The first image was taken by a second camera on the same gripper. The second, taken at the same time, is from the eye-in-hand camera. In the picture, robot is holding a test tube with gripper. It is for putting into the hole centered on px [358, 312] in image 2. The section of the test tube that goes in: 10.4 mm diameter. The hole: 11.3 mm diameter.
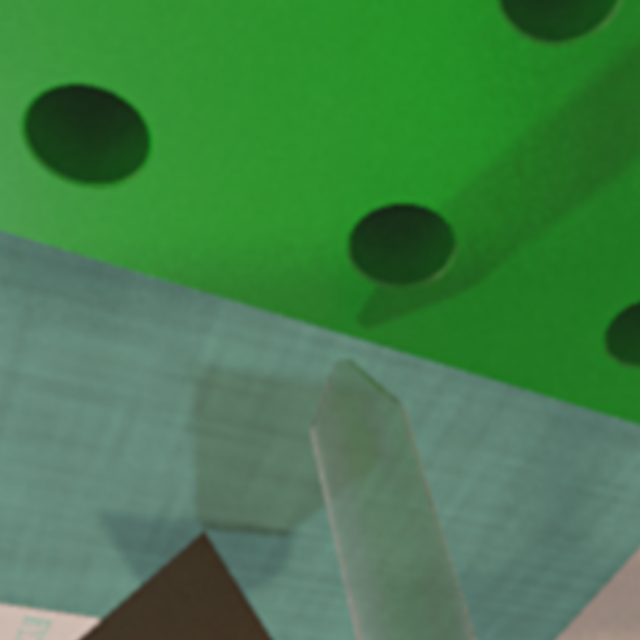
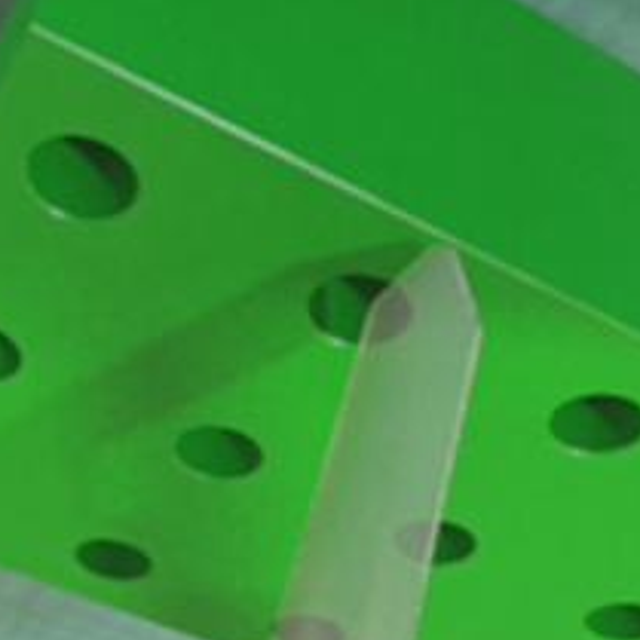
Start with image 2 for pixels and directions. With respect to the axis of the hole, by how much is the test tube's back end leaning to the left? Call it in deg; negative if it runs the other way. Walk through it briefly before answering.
Tip at [442, 254]
30 mm back along its center line: [376, 508]
If it were straight, that would be at [436, 512]
The difference has a component of 59.5 px to the left
At about 12.17 px/mm, that's 59.5 / 12.17 = 4.9 mm
Its back end leans asin(4.9 / 30) = 9° that way, so its tip points to the right
Answer: 9
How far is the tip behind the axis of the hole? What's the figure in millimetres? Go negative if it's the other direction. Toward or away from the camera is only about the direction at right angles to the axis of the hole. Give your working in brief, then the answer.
Image 2: tip at [442, 254], hole at [358, 312]
Image 1: tip at [343, 366], hole at [402, 247]
Let g be the gap along the axis, d the offset away from image 2's camera, and s the offset to the right in image 2
s ≈ 8.2 mm
In image 2 it looks -6.3 mm out along the axis: 0.74 g + 0.67 d - 0.03 s = -6.3
In image 1 it looks 12.8 mm out along the axis: 0.64 g - 0.77 d + 0.03 s = 12.8
Solving: g = 3.8 mm, d = -13.2 mm
Answer: -13.2
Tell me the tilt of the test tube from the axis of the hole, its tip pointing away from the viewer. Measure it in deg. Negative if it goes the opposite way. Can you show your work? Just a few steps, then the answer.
If it were straight, the test tube would be seen about 45° from end-on
It's seen about 46° from end-on
Its back end leans 46 - 45 = 1° away from the viewer, so its tip points toward the viewer
Answer: -1
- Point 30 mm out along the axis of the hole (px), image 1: [420, 463]
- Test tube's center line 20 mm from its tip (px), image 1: [379, 500]
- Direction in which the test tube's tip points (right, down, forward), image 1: [-0.27, -0.69, 0.67]
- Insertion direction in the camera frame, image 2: [0.11, -0.75, 0.65]
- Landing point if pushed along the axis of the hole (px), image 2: [443, 227]
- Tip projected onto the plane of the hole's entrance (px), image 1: [343, 343]
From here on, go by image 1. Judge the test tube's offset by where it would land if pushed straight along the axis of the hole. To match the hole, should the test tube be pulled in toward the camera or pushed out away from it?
Pulled in
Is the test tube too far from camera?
Yes
